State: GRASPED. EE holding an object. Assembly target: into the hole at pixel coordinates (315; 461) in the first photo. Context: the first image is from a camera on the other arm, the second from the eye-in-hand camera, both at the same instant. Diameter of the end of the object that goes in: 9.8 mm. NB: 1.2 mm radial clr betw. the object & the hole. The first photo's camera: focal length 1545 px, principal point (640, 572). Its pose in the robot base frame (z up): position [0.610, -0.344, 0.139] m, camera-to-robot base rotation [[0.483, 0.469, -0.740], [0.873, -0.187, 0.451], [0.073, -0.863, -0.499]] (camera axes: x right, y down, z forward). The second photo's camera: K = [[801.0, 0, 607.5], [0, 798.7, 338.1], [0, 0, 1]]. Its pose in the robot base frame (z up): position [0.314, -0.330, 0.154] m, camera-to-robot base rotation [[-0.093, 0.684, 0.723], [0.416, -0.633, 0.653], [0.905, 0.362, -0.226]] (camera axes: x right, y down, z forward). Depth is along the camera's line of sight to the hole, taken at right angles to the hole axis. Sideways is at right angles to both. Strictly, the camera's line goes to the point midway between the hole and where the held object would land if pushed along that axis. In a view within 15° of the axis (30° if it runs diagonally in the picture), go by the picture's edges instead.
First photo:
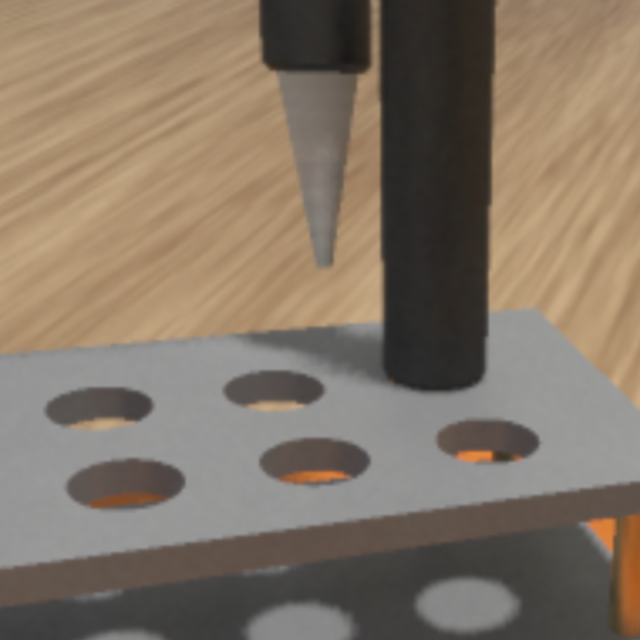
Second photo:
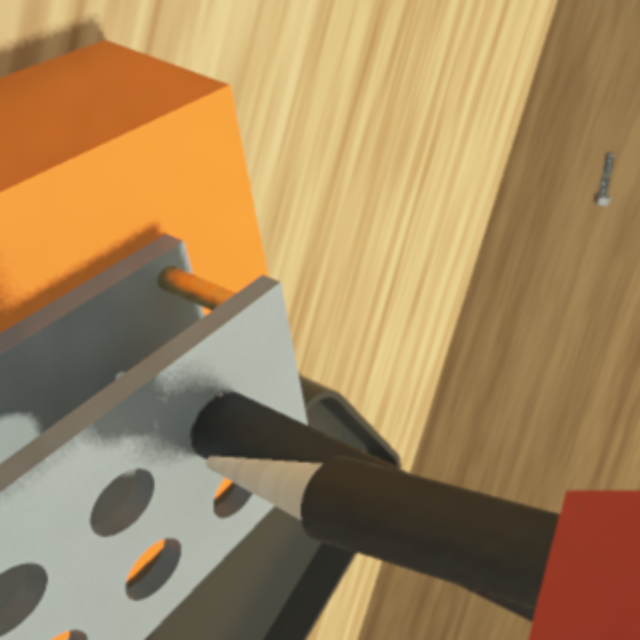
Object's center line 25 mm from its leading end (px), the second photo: (334, 498)
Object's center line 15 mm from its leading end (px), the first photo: (320, 143)
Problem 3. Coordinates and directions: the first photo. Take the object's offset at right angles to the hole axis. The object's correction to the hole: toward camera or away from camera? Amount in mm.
Toward camera, 30.6 mm.
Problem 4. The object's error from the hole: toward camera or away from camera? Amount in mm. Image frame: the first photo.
Away from camera, 30.6 mm.
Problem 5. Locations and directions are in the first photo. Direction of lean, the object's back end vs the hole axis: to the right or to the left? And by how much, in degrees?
0.2° left
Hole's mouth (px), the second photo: (154, 569)
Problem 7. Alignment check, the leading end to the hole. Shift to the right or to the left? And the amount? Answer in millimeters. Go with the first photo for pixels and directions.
1.8 mm left
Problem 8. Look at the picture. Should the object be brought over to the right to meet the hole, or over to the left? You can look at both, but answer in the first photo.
left
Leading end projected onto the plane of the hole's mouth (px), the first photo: (327, 356)
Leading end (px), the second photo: (210, 462)
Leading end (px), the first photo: (324, 266)
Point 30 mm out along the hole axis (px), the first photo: (306, 200)
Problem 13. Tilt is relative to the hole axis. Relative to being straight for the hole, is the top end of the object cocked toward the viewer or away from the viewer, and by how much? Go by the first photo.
Away from the viewer, 12.3°
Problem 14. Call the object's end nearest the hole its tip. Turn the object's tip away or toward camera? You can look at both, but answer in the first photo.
away
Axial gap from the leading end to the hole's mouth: 12.2 mm
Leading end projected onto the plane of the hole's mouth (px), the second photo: (153, 433)
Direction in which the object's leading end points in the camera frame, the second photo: [-0.93, -0.17, 0.33]
